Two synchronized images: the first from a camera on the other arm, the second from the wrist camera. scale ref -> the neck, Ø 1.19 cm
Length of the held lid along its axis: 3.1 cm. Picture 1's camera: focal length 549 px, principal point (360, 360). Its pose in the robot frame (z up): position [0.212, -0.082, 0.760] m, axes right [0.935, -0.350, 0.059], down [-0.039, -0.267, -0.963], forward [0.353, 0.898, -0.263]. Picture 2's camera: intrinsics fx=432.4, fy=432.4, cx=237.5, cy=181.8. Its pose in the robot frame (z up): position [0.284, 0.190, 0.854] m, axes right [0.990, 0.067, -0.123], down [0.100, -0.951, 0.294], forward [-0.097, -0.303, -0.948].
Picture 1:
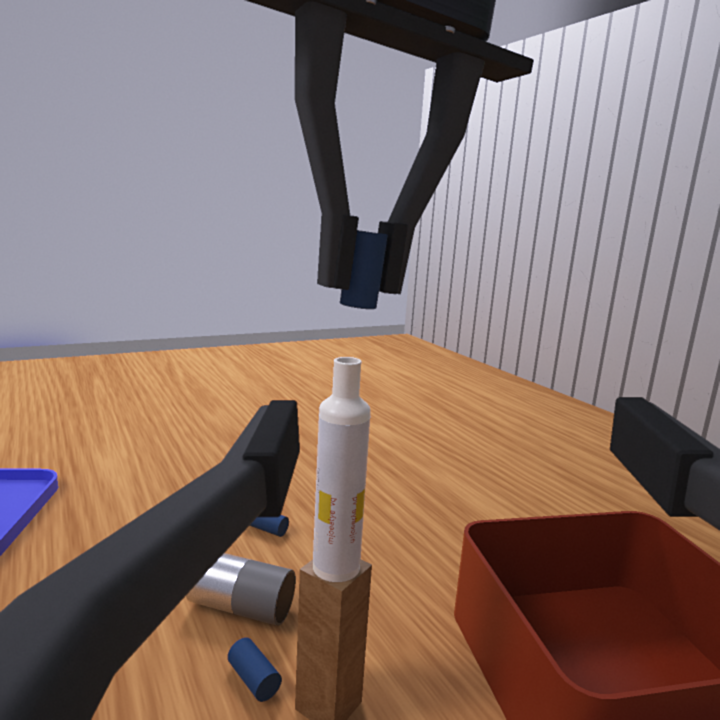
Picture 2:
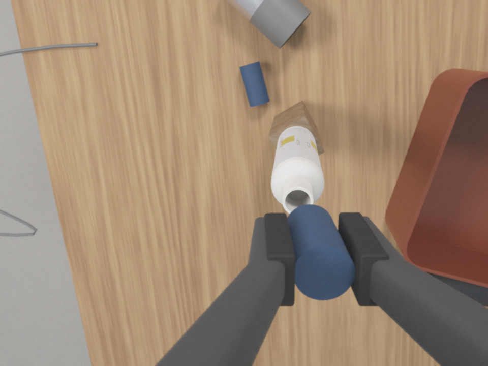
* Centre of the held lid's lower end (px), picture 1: (358, 306)
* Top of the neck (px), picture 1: (347, 360)
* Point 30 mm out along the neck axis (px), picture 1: (351, 291)
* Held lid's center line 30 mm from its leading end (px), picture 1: (368, 234)
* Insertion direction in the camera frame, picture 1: [-0.06, 0.96, 0.26]
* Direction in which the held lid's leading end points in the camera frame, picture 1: [-0.14, 0.96, 0.22]
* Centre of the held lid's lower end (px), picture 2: (308, 226)
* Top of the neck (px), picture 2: (297, 201)
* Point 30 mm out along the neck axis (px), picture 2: (298, 234)
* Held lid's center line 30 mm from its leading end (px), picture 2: (323, 271)
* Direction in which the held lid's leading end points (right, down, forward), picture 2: [0.03, -0.29, 0.96]
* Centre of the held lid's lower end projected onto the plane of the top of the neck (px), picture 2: (306, 202)
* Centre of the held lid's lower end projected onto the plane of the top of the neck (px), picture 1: (354, 359)
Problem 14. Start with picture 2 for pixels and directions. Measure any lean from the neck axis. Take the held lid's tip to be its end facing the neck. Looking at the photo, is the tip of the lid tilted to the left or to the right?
To the left.
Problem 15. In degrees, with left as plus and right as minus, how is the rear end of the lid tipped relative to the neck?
-5°
